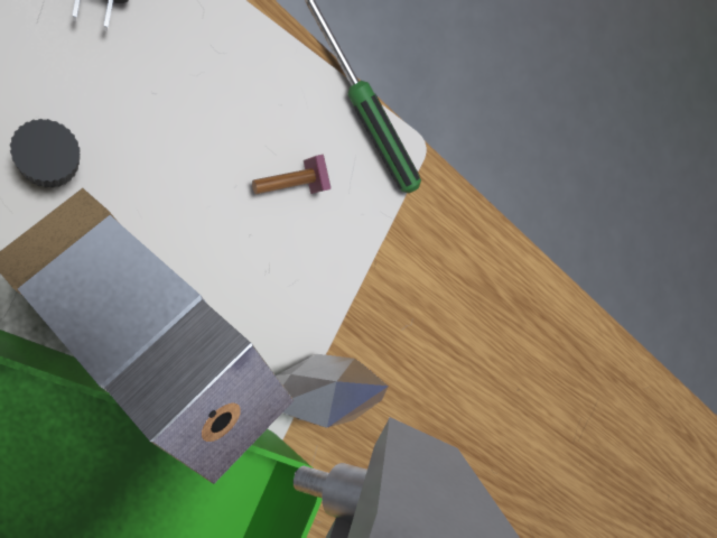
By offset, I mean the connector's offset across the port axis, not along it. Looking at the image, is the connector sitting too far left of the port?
No

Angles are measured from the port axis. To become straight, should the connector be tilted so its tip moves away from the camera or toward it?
It should be tilted so its tip moves toward the camera.

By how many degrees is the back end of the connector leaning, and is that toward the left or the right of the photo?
21°, toward the right.

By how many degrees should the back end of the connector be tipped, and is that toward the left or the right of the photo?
21°, toward the left.

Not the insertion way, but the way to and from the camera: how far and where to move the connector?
1.4 mm farther from the camera
